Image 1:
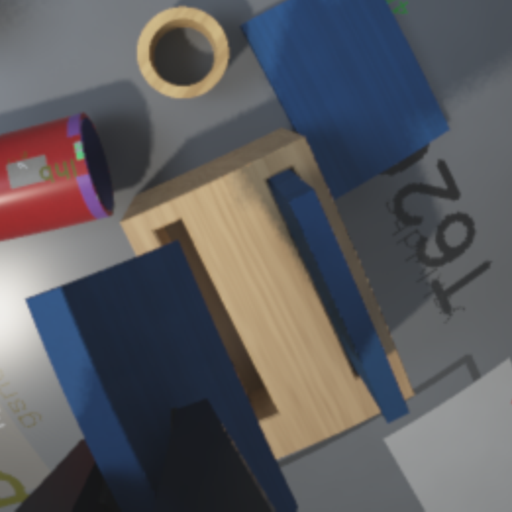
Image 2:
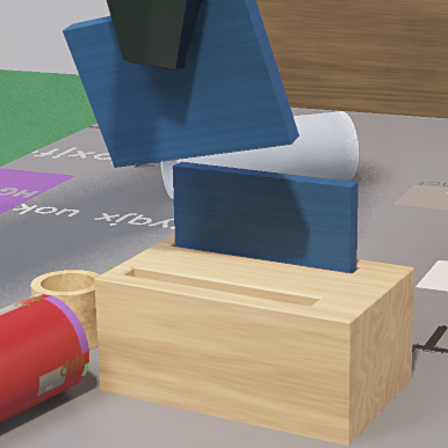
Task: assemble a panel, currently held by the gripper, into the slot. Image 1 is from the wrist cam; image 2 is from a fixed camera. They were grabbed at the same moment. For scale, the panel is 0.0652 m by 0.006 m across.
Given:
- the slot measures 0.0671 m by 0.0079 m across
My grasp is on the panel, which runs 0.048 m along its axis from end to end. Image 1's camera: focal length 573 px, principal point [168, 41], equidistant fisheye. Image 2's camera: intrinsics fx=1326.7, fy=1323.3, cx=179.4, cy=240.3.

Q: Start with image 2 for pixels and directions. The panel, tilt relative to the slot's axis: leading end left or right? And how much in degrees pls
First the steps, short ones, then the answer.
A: Leading end at [203, 152]
20 mm back along its center line: [182, 93]
If it were straight, that would be at [202, 89]
The difference has a component of 19.3 px left
At about 3.28 px/mm, that's 19.3 / 3.28 = 5.9 mm
Its back end leans asin(5.9 / 20) = 17° that way, so its leading end points right
So: right, 17°
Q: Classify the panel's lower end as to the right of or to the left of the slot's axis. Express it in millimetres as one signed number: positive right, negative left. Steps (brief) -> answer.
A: Leading end at [203, 152], slot at [218, 285]
Gap along the axis ≈ 42.4 mm
Pushed straight in, it lands at [206, 281]
Its miss has a component of 11.3 px left
Scale that way ≈ 3.14 px/mm
Offset = 11.3 / 3.14 = 3.6 mm
So: -3.6
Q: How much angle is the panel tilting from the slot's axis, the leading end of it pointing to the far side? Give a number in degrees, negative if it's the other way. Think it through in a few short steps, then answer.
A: If it were straight, the panel would be seen about 76° from end-on
It's seen about 72° from end-on
Its back end leans 76 - 72 = 4° to the near side, so its leading end points to the far side
So: +4
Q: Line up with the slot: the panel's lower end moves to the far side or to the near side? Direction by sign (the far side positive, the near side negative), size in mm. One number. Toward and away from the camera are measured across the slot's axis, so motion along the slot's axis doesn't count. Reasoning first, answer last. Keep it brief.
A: Image 2: leading end at [203, 152], slot at [218, 285]
Image 1: leading end at [227, 386], slot at [220, 329]
Let g be the gap along the axis, d the offset away from image 2's camera, and s the offset to the right in image 2
s ≈ -3.6 mm
In image 2 it looks 41.2 mm out along the axis: 0.94 g + 0.34 d = 41.2
In image 1 it looks 12.2 mm out along the axis: 0.41 g - 0.67 d + 0.62 s = 12.2
Solving: g = 42.3 mm, d = 4.3 mm
So: -4.3
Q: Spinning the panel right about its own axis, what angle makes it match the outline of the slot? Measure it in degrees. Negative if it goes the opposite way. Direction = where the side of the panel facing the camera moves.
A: 0
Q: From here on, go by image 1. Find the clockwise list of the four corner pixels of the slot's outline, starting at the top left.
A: [154, 230], [181, 218], [279, 413], [254, 423]
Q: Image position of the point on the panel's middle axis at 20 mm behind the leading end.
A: [200, 427]
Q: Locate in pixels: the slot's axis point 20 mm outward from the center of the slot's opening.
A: [224, 361]
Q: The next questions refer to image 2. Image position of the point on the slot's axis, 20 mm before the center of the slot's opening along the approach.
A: [216, 225]
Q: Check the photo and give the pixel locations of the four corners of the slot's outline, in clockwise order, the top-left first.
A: [121, 273], [134, 266], [320, 297], [309, 305]
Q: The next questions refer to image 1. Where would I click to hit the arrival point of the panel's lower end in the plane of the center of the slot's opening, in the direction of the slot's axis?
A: [219, 312]
